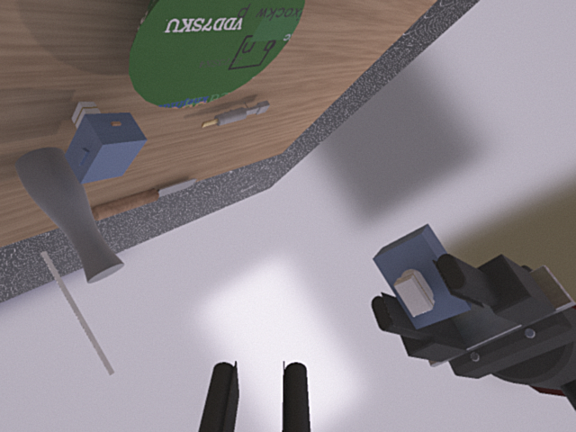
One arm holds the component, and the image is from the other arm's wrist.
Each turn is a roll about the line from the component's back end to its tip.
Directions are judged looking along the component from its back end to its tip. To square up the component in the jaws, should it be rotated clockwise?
Yes

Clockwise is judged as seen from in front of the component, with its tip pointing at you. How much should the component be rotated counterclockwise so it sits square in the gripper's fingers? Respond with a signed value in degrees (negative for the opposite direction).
7
